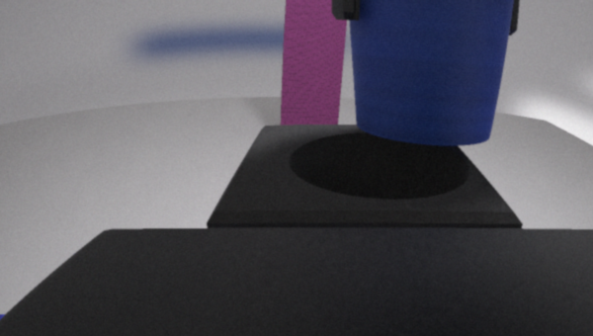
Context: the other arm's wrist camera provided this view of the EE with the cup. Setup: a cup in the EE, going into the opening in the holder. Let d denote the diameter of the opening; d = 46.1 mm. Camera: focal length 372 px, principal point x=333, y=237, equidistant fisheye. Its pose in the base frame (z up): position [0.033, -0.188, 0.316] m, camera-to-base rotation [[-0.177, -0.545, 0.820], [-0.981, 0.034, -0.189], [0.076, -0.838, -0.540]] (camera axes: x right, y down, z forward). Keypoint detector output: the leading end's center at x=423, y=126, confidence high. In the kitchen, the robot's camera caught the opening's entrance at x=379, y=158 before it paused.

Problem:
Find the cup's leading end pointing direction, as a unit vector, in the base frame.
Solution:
[-0.05, -0.07, -1.00]
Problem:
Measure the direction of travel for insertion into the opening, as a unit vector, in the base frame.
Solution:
[-0.01, -0.07, -1.00]
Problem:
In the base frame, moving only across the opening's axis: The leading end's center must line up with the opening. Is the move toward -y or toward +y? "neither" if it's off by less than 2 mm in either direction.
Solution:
+y
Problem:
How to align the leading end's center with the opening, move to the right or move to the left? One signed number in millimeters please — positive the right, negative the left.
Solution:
-11.2
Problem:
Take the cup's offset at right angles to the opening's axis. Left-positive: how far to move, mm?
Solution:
11.2 mm
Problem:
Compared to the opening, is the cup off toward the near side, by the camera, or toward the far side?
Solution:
Toward the far side, 18.2 mm.
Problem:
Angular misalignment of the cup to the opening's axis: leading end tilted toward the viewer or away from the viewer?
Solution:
toward
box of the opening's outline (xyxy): [289, 132, 469, 199]
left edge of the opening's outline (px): x=293, y=152
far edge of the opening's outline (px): x=385, y=133
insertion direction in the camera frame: [0.00, 0.84, 0.54]
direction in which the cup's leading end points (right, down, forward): [0.00, 0.86, 0.51]
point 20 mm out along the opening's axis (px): x=383, y=81
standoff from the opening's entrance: 4.7 mm
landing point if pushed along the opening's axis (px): x=422, y=141
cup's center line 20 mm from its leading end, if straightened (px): x=428, y=59
